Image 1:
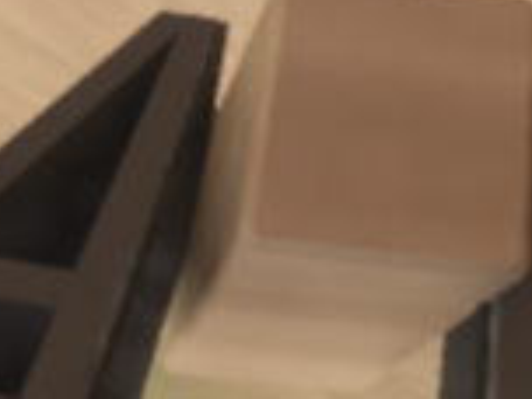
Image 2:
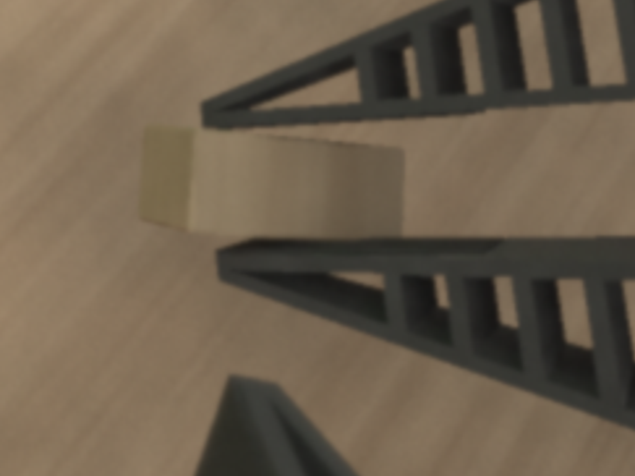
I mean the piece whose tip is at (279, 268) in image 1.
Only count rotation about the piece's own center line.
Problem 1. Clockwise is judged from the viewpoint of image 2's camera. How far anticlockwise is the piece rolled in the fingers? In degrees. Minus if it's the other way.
-4.9
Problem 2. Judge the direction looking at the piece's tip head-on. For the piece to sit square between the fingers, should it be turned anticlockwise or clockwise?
anticlockwise
